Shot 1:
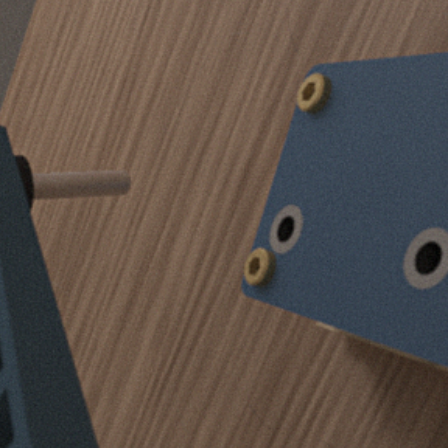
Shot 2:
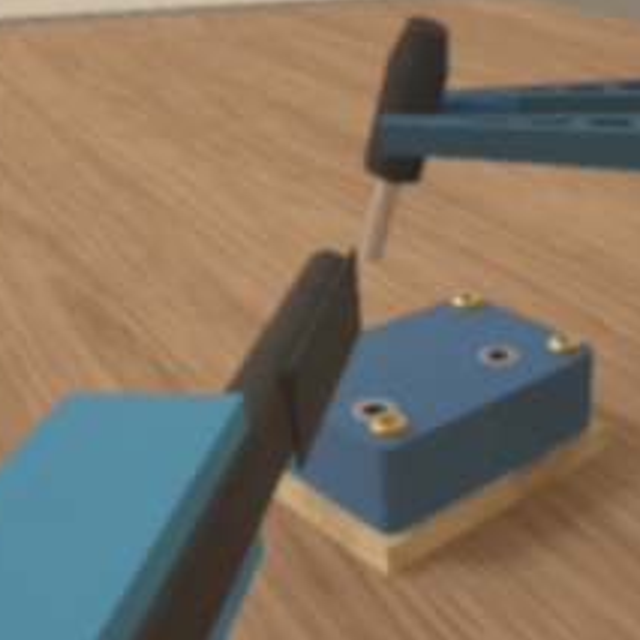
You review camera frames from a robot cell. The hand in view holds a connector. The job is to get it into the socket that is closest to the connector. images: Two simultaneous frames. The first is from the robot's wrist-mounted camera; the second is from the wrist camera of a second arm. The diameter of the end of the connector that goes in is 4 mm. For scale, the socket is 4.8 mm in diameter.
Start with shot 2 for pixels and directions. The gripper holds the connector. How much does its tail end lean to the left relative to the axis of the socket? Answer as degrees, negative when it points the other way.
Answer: -14.1
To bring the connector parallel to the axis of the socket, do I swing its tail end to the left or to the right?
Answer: left
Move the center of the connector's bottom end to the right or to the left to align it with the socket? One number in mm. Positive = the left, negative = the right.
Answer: 0.5
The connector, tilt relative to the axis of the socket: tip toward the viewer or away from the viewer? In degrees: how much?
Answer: away, 10.7°
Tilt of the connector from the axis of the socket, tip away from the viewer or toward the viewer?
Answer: away
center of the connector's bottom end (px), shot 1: [126, 182]
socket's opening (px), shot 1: [285, 229]
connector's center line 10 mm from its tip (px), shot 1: [69, 185]
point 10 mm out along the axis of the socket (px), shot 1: [235, 214]
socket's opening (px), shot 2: [374, 409]
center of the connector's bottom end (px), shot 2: [370, 258]
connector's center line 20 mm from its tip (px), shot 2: [395, 159]
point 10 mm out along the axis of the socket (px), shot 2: [372, 363]
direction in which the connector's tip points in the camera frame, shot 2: [-0.32, 0.78, 0.54]
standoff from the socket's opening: 30.6 mm
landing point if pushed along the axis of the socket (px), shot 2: [377, 408]
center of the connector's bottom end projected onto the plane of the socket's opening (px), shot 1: [288, 229]
